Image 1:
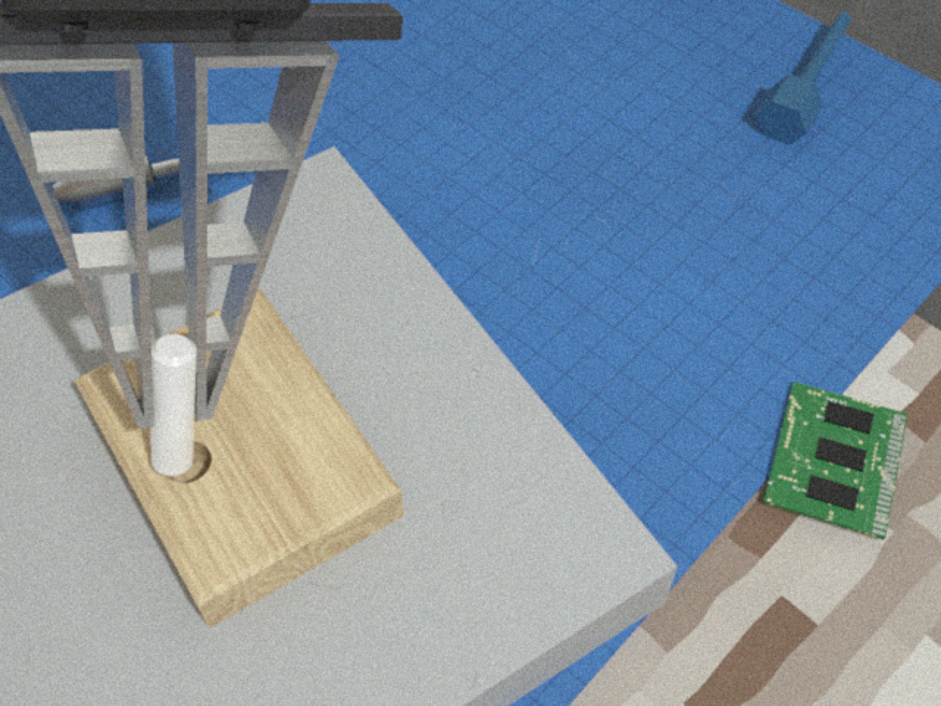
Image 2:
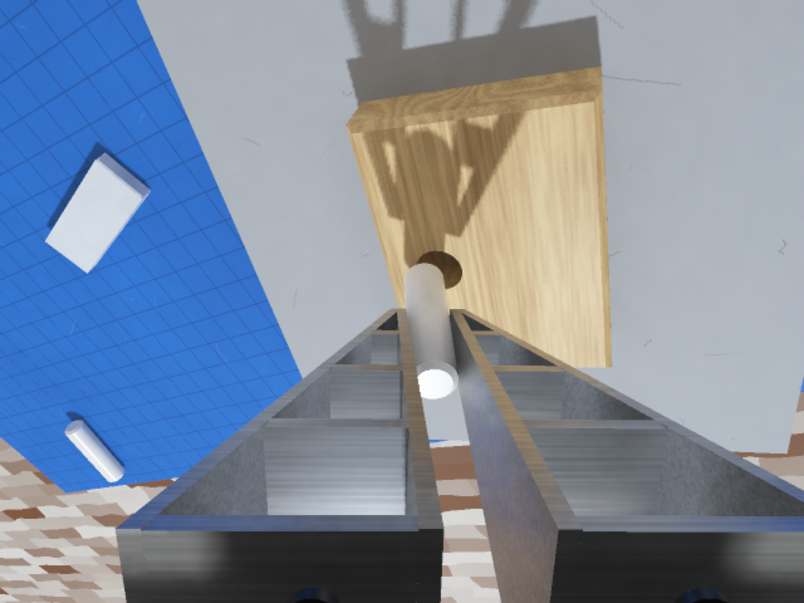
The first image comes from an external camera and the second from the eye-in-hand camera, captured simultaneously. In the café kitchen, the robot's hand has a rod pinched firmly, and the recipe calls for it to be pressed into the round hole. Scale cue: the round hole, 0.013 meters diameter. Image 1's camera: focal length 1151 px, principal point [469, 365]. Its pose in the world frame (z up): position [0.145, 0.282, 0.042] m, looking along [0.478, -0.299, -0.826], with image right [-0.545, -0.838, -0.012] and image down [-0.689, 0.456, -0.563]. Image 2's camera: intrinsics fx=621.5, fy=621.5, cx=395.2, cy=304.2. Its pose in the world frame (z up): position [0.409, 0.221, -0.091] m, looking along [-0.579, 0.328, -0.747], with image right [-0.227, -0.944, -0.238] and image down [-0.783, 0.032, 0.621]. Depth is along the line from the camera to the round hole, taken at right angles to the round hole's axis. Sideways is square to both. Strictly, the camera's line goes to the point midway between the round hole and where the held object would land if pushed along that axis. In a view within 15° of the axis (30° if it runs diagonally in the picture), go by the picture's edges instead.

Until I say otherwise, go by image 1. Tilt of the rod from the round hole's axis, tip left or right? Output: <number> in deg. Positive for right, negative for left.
-15

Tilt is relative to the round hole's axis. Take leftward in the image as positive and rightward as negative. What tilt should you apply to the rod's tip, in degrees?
-15°

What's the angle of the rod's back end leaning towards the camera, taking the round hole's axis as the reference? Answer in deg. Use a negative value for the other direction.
-4

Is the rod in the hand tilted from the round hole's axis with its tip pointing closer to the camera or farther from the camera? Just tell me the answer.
Closer

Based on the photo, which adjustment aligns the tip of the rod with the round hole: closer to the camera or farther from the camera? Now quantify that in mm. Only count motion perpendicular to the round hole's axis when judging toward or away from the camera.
Farther, 0.4 mm

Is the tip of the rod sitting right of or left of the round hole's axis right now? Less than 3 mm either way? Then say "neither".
Left

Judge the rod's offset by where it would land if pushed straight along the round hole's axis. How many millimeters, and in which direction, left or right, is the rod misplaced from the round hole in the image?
3.7 mm, left
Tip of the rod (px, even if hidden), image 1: [172, 463]
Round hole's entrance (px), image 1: [187, 461]
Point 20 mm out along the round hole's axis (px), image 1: [170, 422]
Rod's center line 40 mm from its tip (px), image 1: [173, 356]
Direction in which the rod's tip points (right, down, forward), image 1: [-0.19, 0.70, 0.69]
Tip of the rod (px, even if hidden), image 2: [423, 277]
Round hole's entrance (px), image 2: [438, 270]
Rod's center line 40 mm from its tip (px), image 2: [432, 373]
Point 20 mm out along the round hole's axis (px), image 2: [423, 317]
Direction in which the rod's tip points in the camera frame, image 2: [-0.01, -0.55, 0.83]
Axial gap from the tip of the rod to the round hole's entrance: 3.0 mm
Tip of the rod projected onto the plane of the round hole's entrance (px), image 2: [425, 271]
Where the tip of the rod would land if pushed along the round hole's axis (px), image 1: [174, 468]

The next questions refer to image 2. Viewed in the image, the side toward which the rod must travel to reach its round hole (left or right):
Right

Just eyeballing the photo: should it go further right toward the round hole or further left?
It should go further right.
